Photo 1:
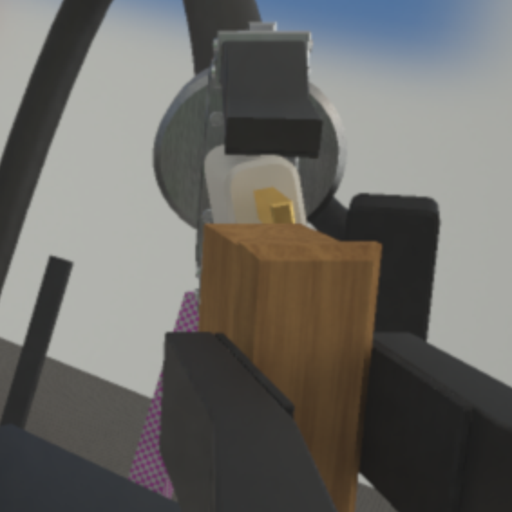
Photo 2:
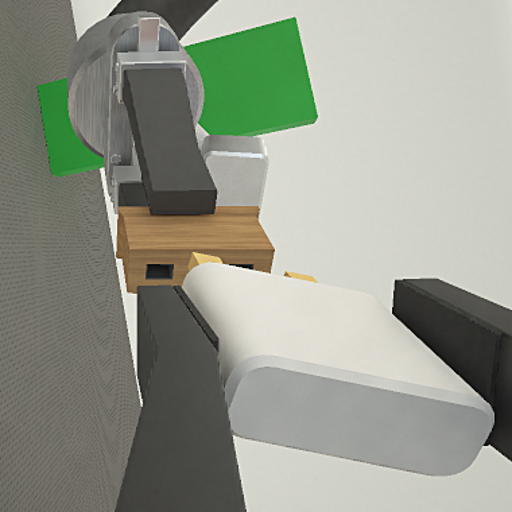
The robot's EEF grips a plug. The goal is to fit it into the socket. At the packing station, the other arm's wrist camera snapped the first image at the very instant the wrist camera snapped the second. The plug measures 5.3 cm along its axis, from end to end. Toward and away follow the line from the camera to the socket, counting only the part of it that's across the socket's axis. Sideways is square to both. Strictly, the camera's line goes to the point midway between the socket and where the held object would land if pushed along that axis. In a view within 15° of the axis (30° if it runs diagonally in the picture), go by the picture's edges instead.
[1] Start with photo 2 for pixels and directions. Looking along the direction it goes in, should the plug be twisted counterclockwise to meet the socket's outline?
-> Yes.
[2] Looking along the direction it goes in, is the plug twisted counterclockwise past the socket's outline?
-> No.
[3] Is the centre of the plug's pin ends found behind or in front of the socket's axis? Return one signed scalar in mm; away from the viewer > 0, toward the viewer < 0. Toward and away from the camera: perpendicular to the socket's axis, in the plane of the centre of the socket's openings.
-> -14
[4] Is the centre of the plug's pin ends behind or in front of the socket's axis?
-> In front
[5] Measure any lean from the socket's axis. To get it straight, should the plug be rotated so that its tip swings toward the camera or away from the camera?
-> Toward the camera
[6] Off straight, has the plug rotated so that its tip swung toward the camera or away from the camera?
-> Away from the camera
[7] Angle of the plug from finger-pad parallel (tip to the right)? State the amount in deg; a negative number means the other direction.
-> +2
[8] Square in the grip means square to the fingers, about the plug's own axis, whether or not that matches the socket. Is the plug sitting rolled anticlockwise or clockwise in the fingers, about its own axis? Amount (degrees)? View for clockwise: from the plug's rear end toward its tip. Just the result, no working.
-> 13° clockwise
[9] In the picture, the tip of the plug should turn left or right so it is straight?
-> right
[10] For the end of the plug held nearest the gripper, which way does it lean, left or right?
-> right
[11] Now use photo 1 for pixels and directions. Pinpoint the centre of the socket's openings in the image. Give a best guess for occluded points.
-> (243, 339)
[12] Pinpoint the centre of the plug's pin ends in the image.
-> (292, 273)
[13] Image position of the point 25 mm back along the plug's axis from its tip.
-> (266, 243)
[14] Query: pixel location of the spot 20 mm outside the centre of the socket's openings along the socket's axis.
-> (207, 304)
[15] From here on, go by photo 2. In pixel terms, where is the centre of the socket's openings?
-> (198, 272)
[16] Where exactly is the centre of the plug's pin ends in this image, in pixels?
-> (249, 270)
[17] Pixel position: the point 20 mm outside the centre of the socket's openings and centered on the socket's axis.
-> (214, 317)
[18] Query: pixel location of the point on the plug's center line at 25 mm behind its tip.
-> (288, 326)
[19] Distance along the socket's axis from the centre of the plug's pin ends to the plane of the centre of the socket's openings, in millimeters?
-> 25 mm
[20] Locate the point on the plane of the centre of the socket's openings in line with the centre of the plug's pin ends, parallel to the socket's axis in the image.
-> (224, 218)
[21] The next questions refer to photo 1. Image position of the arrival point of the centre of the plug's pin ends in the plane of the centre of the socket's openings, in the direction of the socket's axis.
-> (353, 311)
